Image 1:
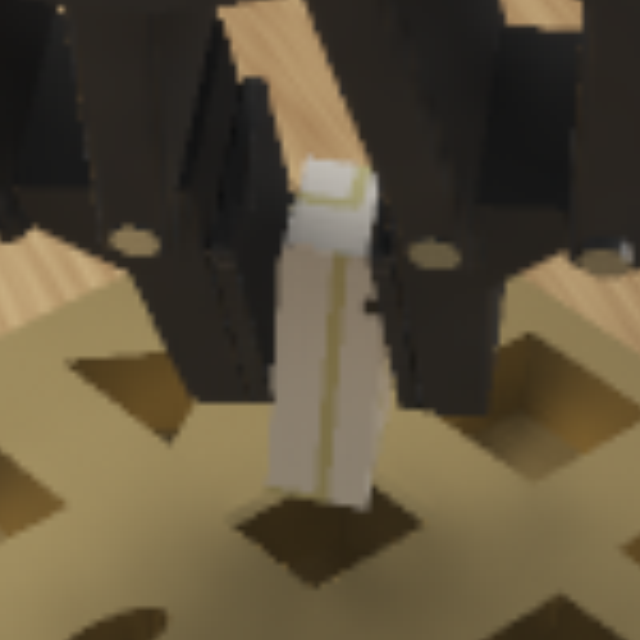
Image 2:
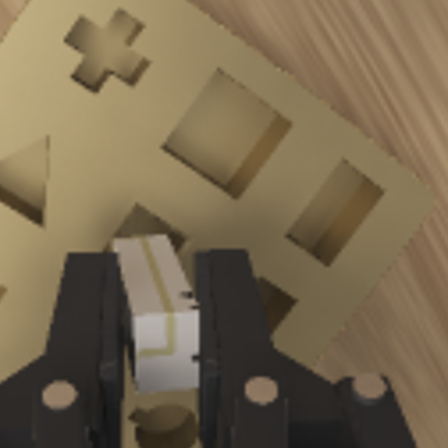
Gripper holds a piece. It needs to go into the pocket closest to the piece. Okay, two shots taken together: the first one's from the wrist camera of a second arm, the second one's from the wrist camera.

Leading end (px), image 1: (327, 455)
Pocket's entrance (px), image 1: (330, 517)
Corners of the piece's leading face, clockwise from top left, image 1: (291, 403), (387, 419), (366, 510), (266, 494)
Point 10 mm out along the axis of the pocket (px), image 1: (336, 444)
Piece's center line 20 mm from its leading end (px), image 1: (339, 309)
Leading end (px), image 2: (140, 270)
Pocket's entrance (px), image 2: (139, 257)
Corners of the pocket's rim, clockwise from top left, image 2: (137, 209), (187, 241), (142, 303), (92, 273)
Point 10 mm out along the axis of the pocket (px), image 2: (146, 274)
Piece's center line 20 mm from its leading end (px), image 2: (155, 316)
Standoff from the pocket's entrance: 8.0 mm
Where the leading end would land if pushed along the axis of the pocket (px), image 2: (135, 256)
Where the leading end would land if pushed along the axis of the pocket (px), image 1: (323, 514)

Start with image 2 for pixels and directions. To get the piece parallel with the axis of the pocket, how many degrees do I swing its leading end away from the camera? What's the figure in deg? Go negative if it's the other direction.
+4

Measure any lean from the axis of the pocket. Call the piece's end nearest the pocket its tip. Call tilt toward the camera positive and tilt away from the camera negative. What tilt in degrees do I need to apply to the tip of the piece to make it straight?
-4°

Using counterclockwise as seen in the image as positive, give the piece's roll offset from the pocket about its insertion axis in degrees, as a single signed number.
38

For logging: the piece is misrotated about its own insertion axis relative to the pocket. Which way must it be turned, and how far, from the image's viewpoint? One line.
clockwise 38 degrees

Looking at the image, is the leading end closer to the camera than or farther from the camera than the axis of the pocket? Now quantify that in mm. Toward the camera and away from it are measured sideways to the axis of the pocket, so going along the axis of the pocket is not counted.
0.5 mm closer
